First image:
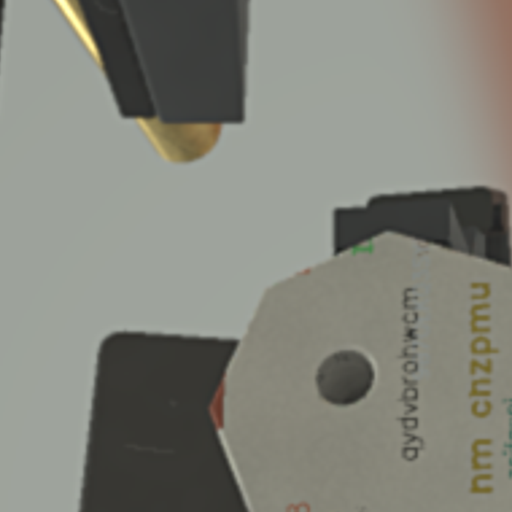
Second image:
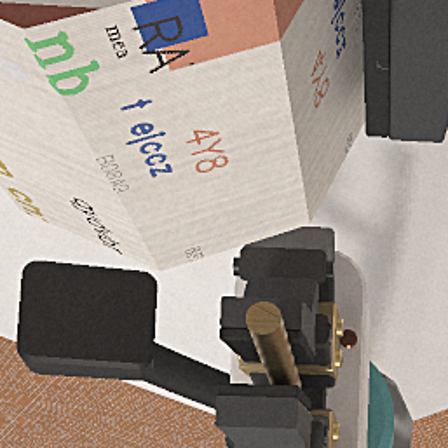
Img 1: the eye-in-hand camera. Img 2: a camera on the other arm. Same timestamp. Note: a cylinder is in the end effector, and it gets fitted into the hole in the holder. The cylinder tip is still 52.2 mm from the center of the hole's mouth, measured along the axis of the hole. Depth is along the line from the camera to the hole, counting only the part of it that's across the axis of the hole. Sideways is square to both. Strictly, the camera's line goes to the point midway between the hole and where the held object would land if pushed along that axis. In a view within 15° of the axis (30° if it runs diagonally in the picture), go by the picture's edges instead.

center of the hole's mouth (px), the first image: (343,375)
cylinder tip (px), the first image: (186,130)
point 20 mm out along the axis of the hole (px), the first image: (298,302)
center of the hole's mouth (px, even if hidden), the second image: (203,139)
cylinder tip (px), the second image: (263,317)
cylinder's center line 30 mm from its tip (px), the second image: (282,373)
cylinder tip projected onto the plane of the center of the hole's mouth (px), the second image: (204,143)
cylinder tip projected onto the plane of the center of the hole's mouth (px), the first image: (339,375)

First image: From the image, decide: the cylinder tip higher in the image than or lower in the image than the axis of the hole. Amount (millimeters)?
higher, 0.1 mm
